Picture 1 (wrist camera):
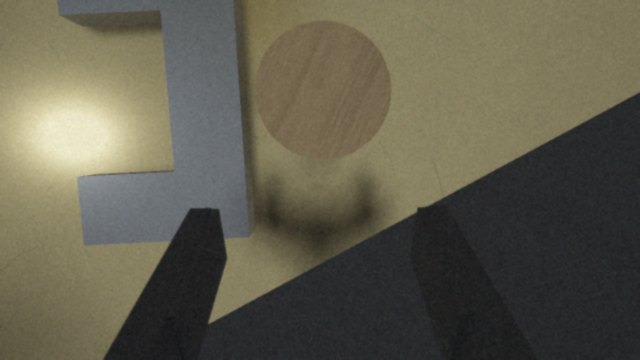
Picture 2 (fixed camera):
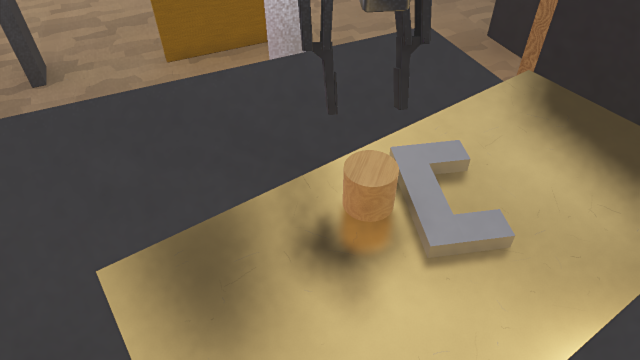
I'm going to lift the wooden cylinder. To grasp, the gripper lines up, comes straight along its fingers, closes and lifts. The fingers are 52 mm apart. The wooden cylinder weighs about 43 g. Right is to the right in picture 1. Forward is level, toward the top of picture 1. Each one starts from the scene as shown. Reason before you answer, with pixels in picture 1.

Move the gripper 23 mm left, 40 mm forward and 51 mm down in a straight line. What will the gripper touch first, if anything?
Path of the gripper's tip: (318, 232) to (261, 103)
Height above the table: 71 mm to 20 mm
After 39 mm, a finger hits the wooden cylinder at (357, 149).
Answer: The wooden cylinder

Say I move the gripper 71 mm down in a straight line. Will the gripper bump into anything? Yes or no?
Path of the gripper's tip: (318, 232) to (318, 196)
Height above the table: 71 mm to 0 mm
After 53 mm, a finger hits the U-shaped steel part at (248, 220).
Answer: Yes

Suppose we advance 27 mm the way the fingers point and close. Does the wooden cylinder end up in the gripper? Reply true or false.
Open fingertips: (240, 183) and (395, 181)
Their height above the table: 47 mm
Way in: clear.
Between the pads: nothing. They close 7 mm short of it.
Answer: false

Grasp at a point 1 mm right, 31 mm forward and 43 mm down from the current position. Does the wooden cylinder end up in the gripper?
Open fingertips: (253, 127) and (389, 126)
Their height above the table: 28 mm
Way in: clear.
The fingers overlap it by 18 mm from their tips.
Width at the pads: 44 mm
Once gripped, the pads press on it about 10° from head-on.
Weight: about 43 g
Center of mass: (322, 98)
The pads can hold that.
Answer: Yes

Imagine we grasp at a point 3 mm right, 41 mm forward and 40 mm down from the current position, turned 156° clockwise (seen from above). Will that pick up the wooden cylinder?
Open fingertips: (261, 127) and (389, 69)
Their height above the table: 31 mm
Way in: clear.
The fingers overlap it by 17 mm from their tips.
Width at the pads: 46 mm
Once gripped, the pads press on it head-on.
Weight: about 43 g
Center of mass: (322, 98)
The pads can hold that.
Answer: Yes

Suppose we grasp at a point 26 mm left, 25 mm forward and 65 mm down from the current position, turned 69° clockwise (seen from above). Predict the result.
Open fingertips: (236, 85) and (281, 196)
Their height above the table: 6 mm
Way in: a finger hits the U-shaped steel part at (194, 77).
Answer: A finger hits the U-shaped steel part on the way in.
